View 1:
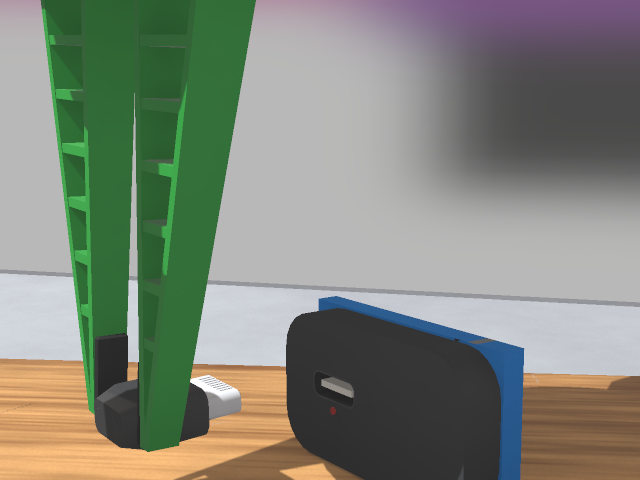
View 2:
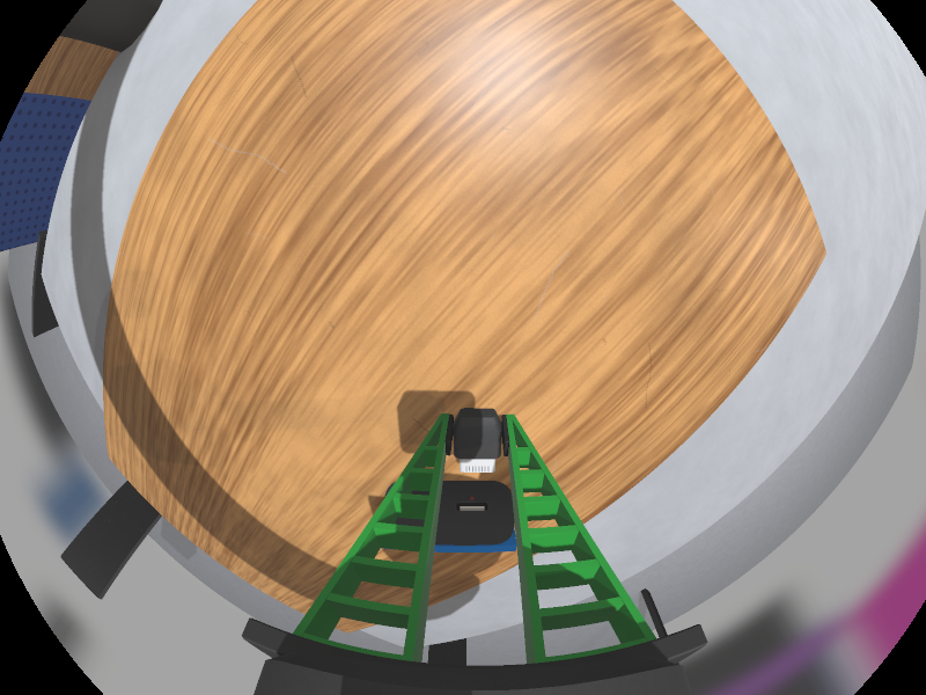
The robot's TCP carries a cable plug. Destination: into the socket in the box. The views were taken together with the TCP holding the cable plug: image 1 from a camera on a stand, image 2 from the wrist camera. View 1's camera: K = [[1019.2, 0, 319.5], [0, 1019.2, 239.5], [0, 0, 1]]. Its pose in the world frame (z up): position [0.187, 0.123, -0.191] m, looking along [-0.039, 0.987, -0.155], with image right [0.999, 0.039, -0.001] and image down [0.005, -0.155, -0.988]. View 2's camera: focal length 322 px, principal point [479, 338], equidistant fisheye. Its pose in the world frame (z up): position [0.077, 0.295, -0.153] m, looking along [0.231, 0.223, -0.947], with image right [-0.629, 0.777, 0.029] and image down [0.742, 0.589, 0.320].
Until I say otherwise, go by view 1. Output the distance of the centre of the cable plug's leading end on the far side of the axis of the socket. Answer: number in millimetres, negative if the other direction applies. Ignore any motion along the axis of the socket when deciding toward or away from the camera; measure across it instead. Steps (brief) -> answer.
View 1: tip at [223, 392], socket at [333, 389]
View 2: tip at [477, 468], socket at [472, 506]
Let g be the gap along the axis, d the offset away from view 1's camera, and s the offset downward in view 1
s ≈ -4.8 mm
In view 1 it looks 26.4 mm out along the axis: 0.82 g + 0.57 d + 0.01 s = 26.4
In view 2 it looks 2.5 mm across the axis (right is positive): 0.93 d - 0.36 s = 2.5
Solving: g = 31.7 mm, d = 0.8 mm
Answer: 0.8
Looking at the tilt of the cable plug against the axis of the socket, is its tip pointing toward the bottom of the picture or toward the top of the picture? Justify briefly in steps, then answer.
Tip at [223, 392]
30 mm back along its center line: [110, 422]
If it were straight, that would be at [109, 416]
The difference has a component of 5.6 px toward the bottom of the picture
At about 4.45 px/mm, that's 5.6 / 4.45 = 1.3 mm
Its rear end leans asin(1.3 / 30) = 2° that way, so its tip points toward the top of the picture
Answer: Up
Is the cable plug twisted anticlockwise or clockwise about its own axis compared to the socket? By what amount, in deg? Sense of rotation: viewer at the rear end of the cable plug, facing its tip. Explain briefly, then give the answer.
Across its tip, its midline runs from [223, 381] to [224, 403]
Matched to the socket, that would run from [223, 381] to [224, 404]
So it's rolled about 2° clockwise
Answer: Clockwise, 2 degrees
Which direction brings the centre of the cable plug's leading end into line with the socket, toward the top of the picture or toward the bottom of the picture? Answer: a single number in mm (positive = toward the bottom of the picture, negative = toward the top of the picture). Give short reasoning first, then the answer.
Tip at [223, 392], socket at [333, 389]
Gap along the axis ≈ 31.7 mm
Pushed straight in, it lands at [328, 371]
Its miss has a component of 18.6 px toward the top of the picture
Scale that way ≈ 3.86 px/mm
Offset = 18.6 / 3.86 = 4.8 mm
Answer: 4.8
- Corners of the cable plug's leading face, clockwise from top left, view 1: [206, 373], [241, 390], [242, 413], [207, 394]
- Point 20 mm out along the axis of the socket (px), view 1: [269, 403]
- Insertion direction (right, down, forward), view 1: [0.81, -0.09, 0.58]
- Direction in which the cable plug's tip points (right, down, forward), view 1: [0.80, -0.13, 0.58]
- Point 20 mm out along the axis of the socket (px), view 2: [472, 480]
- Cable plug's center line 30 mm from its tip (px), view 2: [477, 413]
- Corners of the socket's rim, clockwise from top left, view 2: [456, 502], [487, 502], [488, 510], [456, 510]
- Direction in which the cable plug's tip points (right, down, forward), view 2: [0.00, 0.96, 0.28]
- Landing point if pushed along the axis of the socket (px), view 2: [477, 512]
